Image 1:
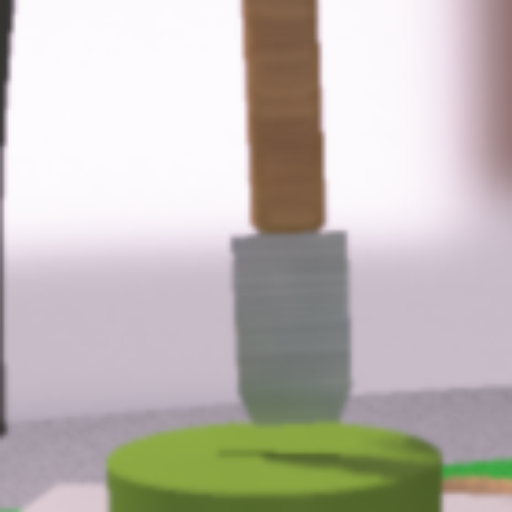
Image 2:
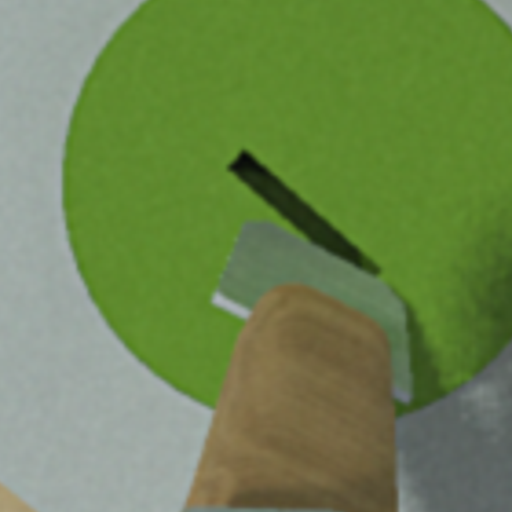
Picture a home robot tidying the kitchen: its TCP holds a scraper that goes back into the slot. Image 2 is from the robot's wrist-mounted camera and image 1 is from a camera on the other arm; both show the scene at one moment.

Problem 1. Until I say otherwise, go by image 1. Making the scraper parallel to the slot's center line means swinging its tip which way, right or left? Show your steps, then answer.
Tip at (296, 424)
50 mm back along its center line: (287, 209)
If it were straight, that would be at (294, 209)
The difference has a component of 6.5 px left
At about 4.42 px/mm, that's 6.5 / 4.42 = 1.5 mm
Its back end leans asin(1.5 / 50) = 2° that way, so its tip points right
Answer: Left
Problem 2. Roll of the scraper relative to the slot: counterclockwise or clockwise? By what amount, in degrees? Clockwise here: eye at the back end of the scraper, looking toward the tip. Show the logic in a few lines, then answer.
Across its tip, its midline runs from (255, 426) to (337, 421)
Matched to the slot, that would run from (255, 424) to (338, 423)
So it's rolled about 14° counterclockwise
Answer: Counterclockwise, 14°
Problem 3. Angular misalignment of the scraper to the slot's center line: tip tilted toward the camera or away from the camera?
Away
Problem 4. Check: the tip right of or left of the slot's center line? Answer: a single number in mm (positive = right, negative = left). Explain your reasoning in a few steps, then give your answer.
Tip at (296, 424), slot at (277, 454)
Gap along the axis ≈ 7.6 mm
Pushed straight in, it lands at (297, 455)
Its miss has a component of 19.1 px right
Scale that way ≈ 4.23 px/mm
Offset = 19.1 / 4.23 = 4.5 mm
Answer: 4.5
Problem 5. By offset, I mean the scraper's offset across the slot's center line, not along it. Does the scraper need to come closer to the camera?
No.
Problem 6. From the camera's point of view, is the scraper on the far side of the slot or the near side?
The near side
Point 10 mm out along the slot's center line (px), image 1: (277, 413)
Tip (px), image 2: (325, 253)
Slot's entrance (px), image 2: (305, 219)
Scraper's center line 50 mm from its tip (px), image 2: (311, 364)
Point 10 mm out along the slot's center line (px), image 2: (305, 233)
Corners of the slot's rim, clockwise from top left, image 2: (244, 147), (383, 270), (364, 289), (226, 168)
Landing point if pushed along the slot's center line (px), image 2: (324, 241)
